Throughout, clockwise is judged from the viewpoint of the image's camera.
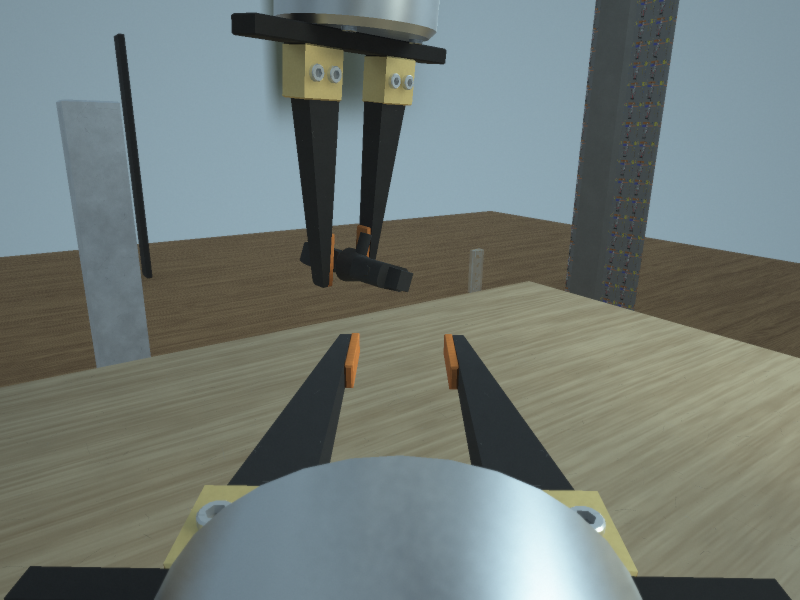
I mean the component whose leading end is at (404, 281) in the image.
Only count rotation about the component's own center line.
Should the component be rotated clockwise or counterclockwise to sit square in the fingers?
counterclockwise
